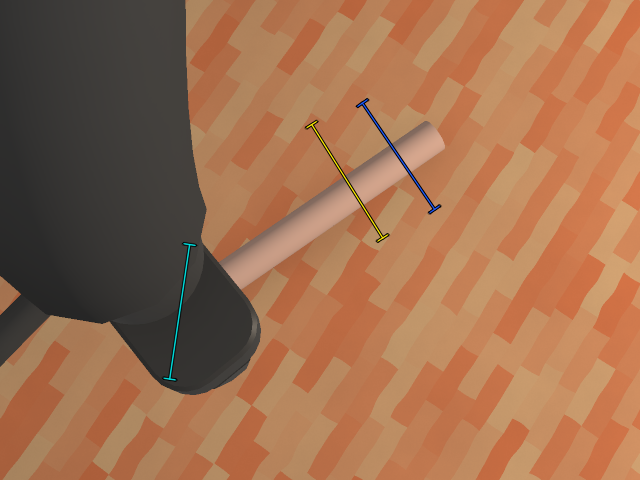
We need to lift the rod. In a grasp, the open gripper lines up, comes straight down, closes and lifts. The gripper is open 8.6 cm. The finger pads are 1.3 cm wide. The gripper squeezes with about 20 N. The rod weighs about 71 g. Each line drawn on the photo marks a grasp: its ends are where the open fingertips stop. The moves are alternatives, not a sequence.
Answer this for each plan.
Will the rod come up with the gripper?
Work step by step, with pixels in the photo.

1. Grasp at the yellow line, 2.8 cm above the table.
Open fingertips: [311, 124] and [382, 238]
Way in: clear.
Between the pads: nothing. They close 0.6 cm short of it.
Answer: No.

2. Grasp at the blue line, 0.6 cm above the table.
Open fingertips: [362, 103] and [434, 209]
Way in: clear.
The fingers overlap it by 1.7 cm from their tips.
Width at the pads: 2.2 cm
Once gripped, the pads press on it head-on.
Weight: about 71 g
Center of mass: [308, 222], 7.4 cm horizontally from the middle of where it's gripped
The pads can hold that.
Answer: Yes.
